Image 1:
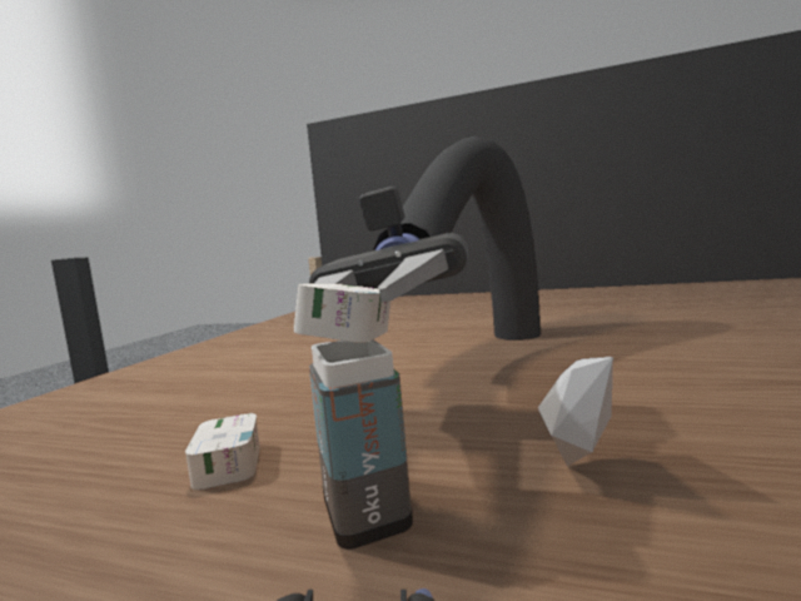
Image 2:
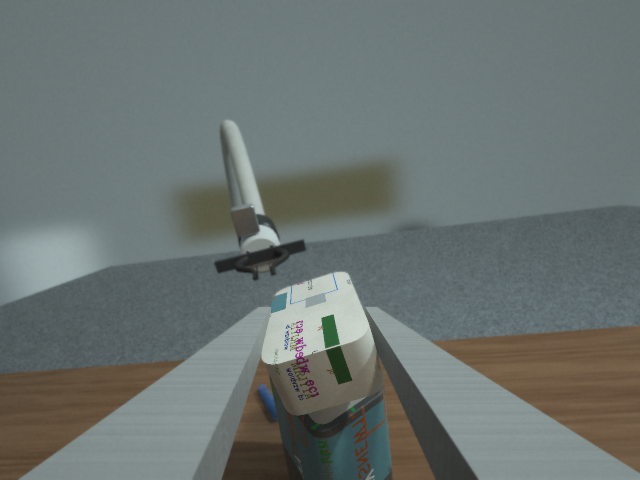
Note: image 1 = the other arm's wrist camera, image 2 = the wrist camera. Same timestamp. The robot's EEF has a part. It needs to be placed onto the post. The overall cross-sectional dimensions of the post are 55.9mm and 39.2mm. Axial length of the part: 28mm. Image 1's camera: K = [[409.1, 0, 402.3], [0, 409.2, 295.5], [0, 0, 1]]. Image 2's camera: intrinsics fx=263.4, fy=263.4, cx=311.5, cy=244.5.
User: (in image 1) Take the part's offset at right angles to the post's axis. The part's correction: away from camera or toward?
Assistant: Toward the camera.
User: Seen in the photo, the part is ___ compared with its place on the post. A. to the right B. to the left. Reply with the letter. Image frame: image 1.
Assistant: B
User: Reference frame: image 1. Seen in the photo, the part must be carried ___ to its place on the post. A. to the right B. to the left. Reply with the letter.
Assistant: A
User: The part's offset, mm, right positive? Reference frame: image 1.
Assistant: -2.0 mm
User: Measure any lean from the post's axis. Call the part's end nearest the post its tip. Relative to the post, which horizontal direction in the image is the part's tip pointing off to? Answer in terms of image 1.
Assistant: Left
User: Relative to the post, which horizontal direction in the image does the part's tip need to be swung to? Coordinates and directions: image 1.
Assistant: Right
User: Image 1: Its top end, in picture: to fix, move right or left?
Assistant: left
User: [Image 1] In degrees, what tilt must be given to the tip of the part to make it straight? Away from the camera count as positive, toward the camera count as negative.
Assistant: +2.4°
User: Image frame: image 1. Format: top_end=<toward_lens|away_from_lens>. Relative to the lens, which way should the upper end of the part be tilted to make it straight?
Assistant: top_end=toward_lens
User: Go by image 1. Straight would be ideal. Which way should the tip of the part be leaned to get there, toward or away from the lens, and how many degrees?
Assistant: Away from the lens, 2.4°
